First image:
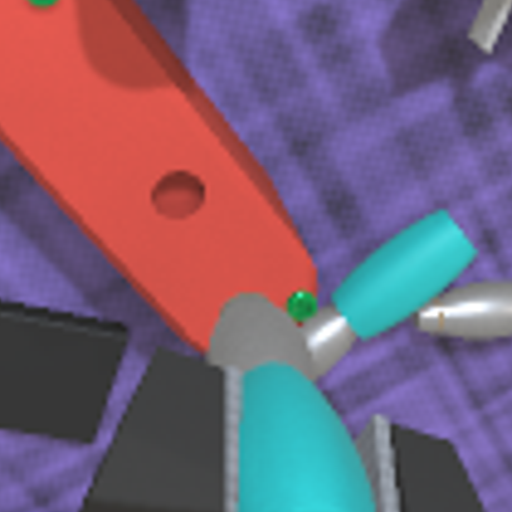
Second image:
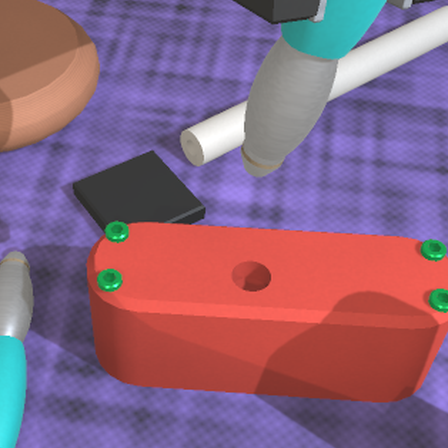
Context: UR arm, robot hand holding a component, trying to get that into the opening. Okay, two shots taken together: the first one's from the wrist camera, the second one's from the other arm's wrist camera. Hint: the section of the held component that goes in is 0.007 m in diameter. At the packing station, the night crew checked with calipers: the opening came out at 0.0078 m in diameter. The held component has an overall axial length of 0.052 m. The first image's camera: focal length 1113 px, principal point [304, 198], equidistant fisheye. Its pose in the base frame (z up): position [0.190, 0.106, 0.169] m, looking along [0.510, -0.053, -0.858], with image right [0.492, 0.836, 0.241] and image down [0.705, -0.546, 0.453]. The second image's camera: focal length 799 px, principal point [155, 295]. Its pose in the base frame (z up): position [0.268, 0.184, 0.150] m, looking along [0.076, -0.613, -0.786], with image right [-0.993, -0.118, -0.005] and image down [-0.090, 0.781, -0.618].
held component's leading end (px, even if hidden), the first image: [246, 310]
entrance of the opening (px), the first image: [178, 195]
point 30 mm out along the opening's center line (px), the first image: [214, 308]
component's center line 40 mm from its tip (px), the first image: [291, 480]
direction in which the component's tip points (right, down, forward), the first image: [-0.15, -0.27, 0.95]
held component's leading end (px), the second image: [256, 167]
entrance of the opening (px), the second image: [251, 276]
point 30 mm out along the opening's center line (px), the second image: [267, 161]
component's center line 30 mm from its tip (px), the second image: [325, 11]
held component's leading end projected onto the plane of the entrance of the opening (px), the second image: [240, 287]
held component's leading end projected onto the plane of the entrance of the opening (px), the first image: [203, 193]

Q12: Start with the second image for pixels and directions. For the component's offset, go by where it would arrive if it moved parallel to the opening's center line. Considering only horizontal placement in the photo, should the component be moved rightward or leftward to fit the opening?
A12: It should be moved rightward.

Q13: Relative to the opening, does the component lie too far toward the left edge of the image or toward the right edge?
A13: It lies too far toward the left edge.

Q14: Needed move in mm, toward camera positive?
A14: -3.1 mm

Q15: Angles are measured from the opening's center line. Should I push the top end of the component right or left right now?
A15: Left

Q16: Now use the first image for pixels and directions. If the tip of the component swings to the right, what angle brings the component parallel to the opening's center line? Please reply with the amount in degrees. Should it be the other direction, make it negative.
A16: -2

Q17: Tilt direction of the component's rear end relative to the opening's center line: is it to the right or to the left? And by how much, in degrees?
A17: left, 2 deg
